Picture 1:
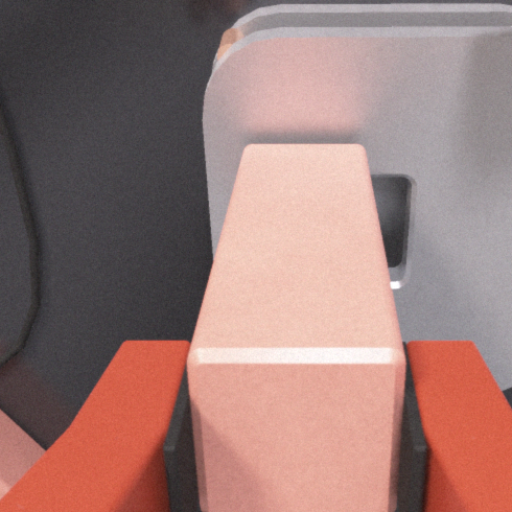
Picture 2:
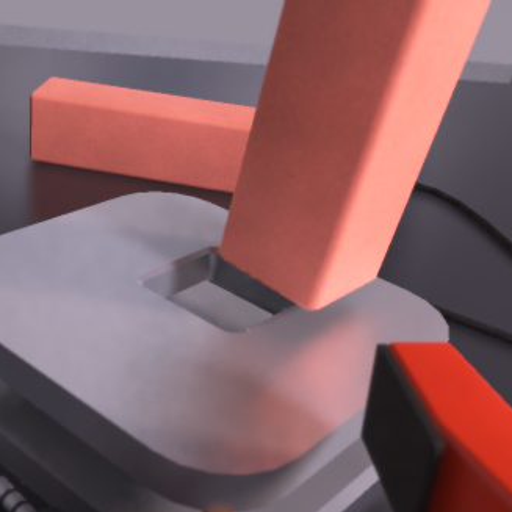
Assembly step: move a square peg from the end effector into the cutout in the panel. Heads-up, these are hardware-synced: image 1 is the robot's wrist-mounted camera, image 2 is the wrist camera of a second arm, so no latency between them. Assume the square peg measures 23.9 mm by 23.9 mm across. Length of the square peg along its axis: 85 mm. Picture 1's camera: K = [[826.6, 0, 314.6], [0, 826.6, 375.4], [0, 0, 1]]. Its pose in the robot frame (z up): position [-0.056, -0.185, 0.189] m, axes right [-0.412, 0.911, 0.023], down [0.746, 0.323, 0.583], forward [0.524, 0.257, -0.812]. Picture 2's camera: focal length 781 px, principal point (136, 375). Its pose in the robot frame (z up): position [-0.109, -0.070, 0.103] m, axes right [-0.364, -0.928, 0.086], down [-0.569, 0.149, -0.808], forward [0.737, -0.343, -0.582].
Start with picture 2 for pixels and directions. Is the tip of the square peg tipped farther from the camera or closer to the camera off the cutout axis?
farther

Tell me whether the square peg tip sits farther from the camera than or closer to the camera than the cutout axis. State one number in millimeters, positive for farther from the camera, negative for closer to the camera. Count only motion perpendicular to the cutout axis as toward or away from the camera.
3.5

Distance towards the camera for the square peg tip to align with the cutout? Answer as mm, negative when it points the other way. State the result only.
3.5

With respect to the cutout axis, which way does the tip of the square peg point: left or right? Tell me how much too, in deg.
5 degrees left

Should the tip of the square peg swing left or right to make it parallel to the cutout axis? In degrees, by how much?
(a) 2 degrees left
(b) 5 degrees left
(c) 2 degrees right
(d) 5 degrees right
d

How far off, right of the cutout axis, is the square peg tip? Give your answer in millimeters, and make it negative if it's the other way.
13.3

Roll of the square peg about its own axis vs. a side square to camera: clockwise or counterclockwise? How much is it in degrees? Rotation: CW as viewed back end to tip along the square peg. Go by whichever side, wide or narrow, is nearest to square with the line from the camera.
26 degrees clockwise
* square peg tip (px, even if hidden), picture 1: (305, 201)
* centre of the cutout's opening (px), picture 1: (351, 234)
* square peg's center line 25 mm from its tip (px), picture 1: (303, 248)
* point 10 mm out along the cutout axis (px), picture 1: (354, 255)
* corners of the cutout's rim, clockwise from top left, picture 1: (292, 179), (413, 178), (405, 284), (294, 285)
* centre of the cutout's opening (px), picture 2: (224, 285)
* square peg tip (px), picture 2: (296, 269)
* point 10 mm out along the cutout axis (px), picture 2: (232, 240)
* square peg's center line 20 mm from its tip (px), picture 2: (327, 175)
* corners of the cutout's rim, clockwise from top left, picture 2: (137, 279), (215, 246), (309, 291), (234, 332)
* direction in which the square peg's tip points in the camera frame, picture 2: [-0.16, 0.77, 0.61]
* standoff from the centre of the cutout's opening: 4.7 mm
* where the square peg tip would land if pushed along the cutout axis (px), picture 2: (291, 289)
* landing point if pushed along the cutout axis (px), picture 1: (304, 192)

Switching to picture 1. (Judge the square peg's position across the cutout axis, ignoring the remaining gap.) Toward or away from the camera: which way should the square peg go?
Away from the camera
